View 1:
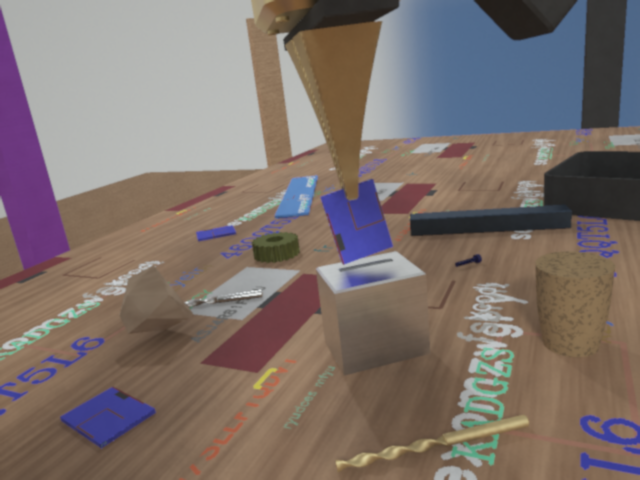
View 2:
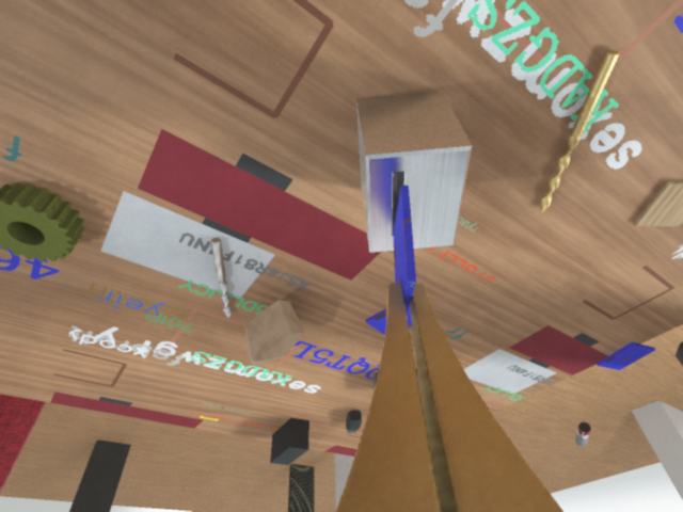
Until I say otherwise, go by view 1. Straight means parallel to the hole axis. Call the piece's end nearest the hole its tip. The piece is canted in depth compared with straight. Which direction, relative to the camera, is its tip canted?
Toward the camera

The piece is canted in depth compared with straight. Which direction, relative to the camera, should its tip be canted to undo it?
Away from the camera

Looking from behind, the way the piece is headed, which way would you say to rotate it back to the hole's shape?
Counterclockwise.

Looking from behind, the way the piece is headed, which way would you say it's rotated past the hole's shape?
Clockwise.

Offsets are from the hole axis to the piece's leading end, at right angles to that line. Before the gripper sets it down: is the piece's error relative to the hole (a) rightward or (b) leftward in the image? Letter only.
a

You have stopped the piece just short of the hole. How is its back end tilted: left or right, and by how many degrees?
Left, 11°
